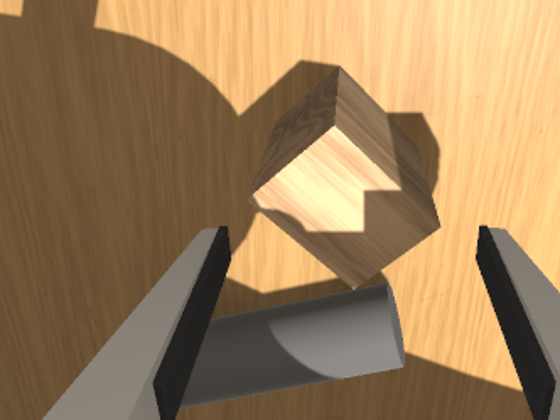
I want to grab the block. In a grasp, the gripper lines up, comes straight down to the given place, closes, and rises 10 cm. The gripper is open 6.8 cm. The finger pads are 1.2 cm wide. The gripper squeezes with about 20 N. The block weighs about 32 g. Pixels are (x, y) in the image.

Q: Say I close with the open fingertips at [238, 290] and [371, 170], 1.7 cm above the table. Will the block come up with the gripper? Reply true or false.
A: false
